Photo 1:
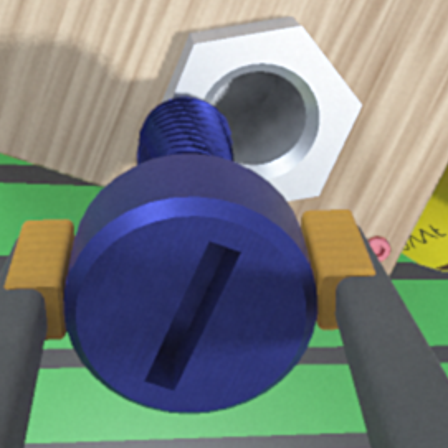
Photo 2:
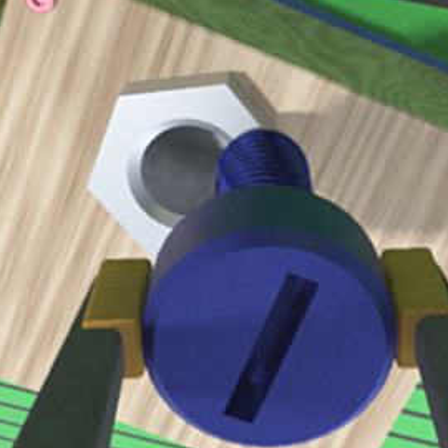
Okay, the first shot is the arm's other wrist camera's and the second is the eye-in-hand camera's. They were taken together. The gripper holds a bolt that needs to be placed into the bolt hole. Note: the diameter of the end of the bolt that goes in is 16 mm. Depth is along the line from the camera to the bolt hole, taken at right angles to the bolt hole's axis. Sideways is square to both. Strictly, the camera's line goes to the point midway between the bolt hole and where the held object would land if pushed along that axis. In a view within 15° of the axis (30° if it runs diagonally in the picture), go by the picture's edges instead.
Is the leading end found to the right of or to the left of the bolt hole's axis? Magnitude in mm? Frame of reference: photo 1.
12.8 mm left
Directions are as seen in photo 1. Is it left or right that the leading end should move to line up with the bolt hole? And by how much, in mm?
12.8 mm right
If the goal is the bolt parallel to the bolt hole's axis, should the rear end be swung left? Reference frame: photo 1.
No
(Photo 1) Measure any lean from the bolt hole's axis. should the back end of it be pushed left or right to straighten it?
right
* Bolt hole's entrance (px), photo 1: (258, 122)
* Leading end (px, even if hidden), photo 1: (184, 137)
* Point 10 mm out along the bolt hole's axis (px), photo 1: (269, 143)
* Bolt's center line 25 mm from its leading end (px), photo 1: (186, 201)
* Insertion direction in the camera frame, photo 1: [-0.10, -0.37, 0.92]
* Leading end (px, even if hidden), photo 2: (263, 170)
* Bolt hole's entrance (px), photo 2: (188, 176)
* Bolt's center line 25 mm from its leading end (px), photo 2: (265, 233)
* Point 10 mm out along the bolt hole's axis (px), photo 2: (179, 201)
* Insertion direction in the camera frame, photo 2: [0.07, -0.43, 0.90]
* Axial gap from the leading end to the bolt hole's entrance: 0.8 mm
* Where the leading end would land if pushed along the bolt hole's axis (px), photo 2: (263, 168)
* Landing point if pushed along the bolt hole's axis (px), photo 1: (184, 136)
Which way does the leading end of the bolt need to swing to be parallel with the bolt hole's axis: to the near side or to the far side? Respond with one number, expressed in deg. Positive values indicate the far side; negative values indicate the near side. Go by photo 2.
-3
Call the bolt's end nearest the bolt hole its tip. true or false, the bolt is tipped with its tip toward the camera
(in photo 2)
false
